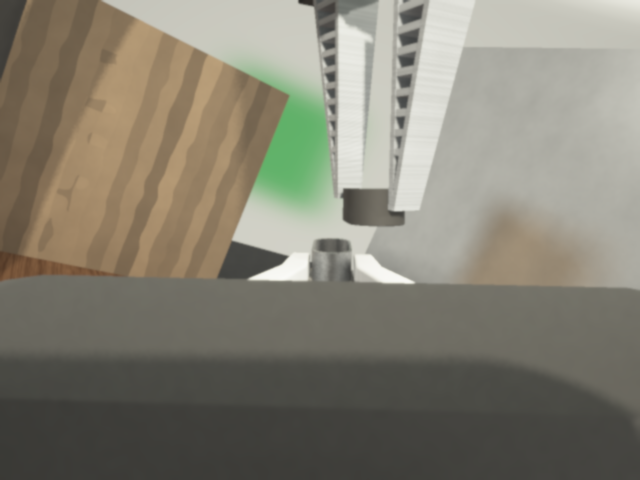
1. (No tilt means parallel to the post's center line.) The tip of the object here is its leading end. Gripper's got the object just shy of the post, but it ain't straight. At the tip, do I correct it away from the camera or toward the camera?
Away
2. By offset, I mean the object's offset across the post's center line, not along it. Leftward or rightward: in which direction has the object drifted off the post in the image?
Rightward
